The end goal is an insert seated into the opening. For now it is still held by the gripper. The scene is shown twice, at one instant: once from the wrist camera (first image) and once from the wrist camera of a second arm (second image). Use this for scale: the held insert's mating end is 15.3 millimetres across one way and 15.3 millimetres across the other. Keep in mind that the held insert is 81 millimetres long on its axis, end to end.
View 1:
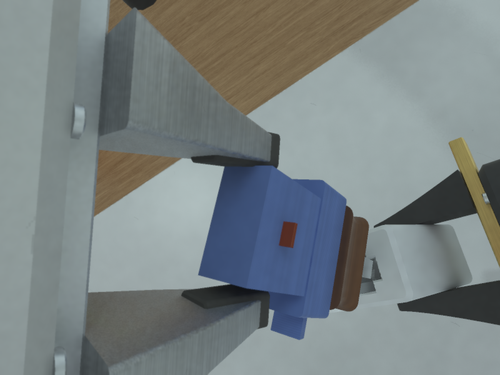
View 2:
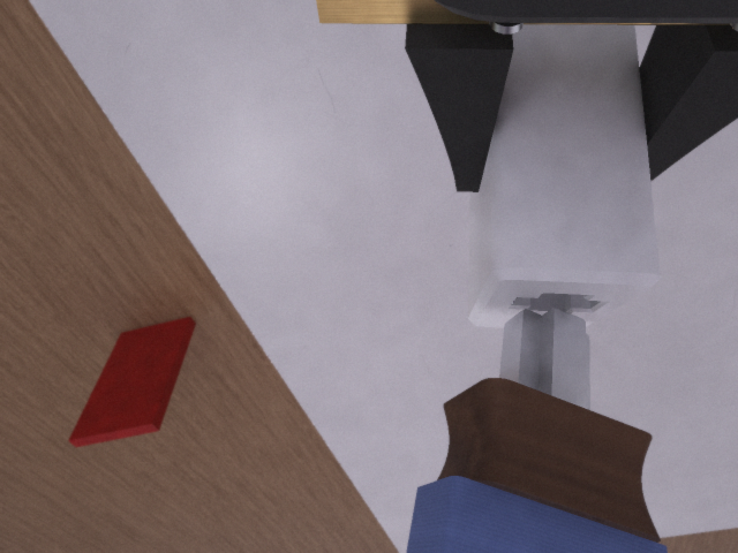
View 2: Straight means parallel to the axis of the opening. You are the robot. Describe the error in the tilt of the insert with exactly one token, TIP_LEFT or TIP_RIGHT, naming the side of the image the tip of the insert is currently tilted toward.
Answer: TIP_RIGHT
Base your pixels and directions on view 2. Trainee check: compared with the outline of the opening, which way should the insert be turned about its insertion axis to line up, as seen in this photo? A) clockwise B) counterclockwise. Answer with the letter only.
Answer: B
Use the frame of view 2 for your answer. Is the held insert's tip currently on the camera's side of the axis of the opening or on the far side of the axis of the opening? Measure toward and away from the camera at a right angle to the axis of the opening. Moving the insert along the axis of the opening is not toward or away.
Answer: Camera's side
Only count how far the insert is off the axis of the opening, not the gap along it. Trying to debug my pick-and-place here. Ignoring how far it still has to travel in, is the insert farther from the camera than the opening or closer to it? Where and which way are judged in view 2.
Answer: Closer
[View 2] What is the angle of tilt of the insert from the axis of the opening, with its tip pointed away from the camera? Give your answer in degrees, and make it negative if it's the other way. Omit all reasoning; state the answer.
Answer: 20
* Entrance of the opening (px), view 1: [360, 272]
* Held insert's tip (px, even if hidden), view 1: [353, 266]
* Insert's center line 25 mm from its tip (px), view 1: [329, 257]
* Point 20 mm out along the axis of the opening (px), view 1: [329, 277]
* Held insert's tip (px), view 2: [546, 327]
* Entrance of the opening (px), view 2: [556, 305]
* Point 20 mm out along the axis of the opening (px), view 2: [559, 402]
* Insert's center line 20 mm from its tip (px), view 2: [542, 420]
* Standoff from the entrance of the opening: 5.2 mm
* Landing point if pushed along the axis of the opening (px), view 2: [545, 303]
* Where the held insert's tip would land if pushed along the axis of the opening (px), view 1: [360, 265]
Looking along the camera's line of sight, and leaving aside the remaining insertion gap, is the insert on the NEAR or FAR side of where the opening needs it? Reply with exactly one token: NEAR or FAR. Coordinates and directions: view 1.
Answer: NEAR
